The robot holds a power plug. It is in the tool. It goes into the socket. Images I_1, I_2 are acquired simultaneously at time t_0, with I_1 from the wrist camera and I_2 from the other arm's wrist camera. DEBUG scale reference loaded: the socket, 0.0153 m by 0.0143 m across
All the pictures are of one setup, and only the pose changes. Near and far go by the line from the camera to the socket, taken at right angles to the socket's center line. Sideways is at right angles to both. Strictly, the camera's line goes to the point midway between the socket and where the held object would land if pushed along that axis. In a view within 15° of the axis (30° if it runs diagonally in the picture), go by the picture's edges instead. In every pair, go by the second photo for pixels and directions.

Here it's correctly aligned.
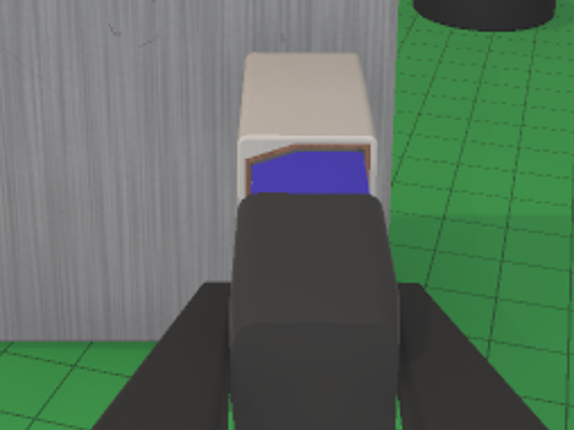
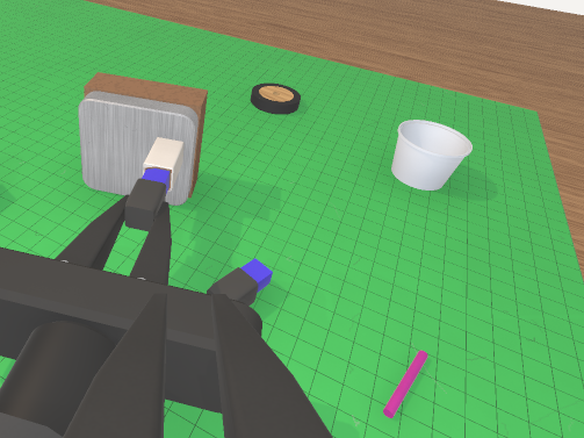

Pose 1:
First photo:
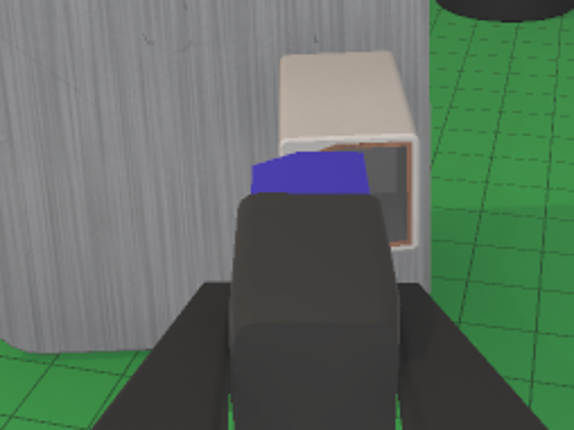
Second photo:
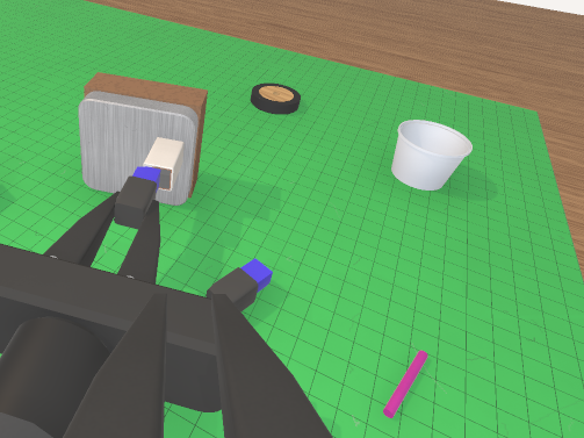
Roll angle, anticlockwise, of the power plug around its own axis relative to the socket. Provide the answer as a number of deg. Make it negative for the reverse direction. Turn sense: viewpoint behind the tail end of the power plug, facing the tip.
-2.9
